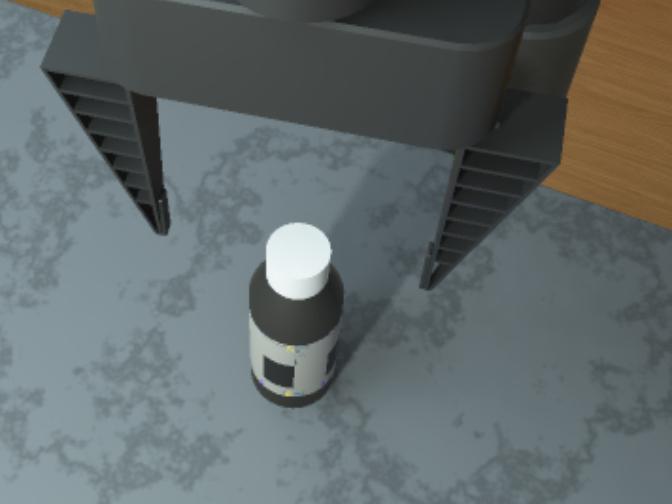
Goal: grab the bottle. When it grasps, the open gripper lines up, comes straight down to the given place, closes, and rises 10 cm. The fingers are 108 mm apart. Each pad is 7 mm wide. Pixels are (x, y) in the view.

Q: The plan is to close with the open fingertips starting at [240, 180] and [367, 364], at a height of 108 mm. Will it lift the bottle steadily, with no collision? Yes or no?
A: Yes
